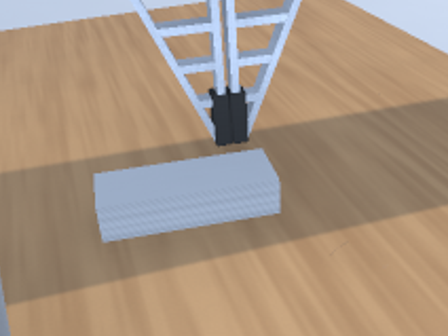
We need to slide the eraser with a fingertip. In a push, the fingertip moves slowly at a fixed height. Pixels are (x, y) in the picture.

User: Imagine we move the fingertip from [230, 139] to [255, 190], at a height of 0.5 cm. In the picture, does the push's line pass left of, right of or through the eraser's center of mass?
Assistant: Right of it

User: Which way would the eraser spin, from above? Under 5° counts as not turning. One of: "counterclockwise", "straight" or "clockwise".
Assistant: clockwise
